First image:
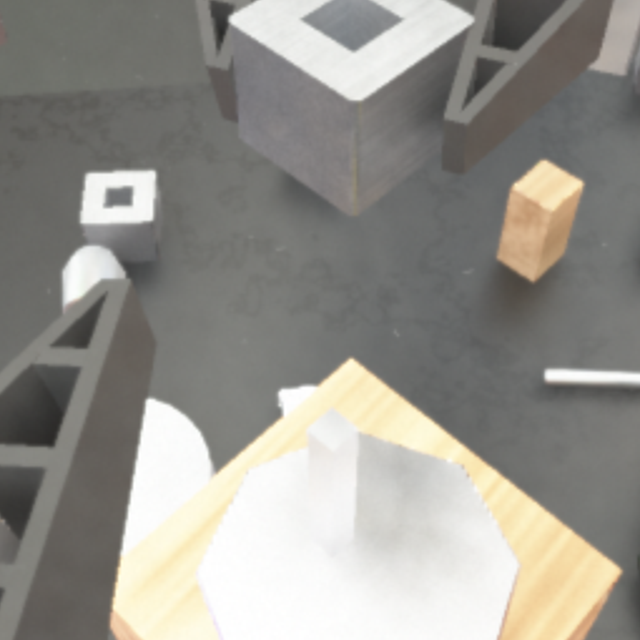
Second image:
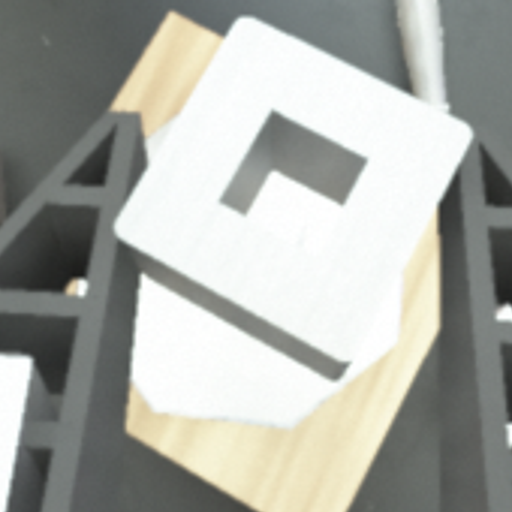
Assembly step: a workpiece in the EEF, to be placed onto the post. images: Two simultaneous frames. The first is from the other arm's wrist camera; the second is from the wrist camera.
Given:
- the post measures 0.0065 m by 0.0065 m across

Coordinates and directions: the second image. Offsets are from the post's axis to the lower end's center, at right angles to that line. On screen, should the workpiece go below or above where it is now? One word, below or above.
above

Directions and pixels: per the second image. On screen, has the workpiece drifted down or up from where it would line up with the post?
Down

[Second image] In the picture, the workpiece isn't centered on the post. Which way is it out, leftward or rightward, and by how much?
Rightward, 1.0 mm

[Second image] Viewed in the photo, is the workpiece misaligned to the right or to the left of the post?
Right

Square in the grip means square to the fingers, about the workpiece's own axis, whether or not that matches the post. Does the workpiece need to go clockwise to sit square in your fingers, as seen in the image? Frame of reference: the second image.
No

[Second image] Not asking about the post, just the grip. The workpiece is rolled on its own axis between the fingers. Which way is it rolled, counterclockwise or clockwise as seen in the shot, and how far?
Clockwise, 26°
